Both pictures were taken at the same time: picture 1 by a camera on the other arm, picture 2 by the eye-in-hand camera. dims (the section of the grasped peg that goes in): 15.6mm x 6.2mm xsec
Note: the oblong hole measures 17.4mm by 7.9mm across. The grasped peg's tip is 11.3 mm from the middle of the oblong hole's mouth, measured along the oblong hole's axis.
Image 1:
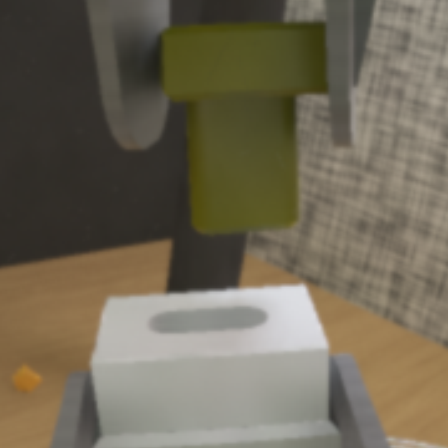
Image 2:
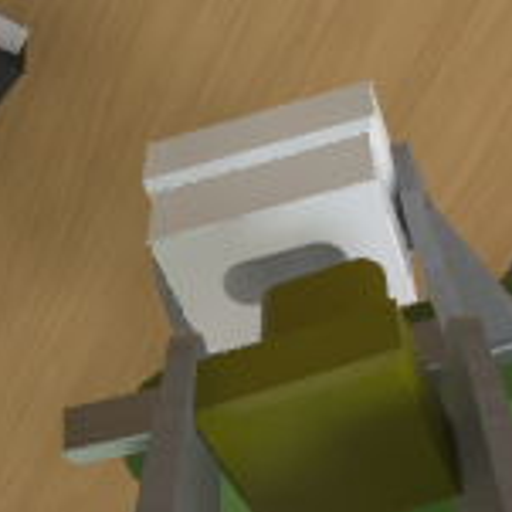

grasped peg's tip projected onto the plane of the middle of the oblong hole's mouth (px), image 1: [249, 300]
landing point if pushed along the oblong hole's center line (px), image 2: [319, 229]

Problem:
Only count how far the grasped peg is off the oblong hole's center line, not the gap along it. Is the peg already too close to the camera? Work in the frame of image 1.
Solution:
No
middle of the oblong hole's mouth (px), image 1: [207, 319]
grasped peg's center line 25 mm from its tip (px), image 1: [239, 53]
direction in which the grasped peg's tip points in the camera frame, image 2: [-0.04, -0.50, 0.87]
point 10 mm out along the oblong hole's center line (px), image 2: [286, 325]
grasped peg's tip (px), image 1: [246, 228]

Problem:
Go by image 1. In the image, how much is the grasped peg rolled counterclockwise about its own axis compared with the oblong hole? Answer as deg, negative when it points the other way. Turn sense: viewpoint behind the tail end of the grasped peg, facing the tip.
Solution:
4

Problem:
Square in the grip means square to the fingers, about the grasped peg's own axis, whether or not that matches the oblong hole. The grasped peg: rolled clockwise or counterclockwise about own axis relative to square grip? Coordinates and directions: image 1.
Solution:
counterclockwise
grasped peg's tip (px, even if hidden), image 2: [322, 286]
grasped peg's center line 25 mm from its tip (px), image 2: [331, 434]
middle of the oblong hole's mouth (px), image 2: [285, 274]
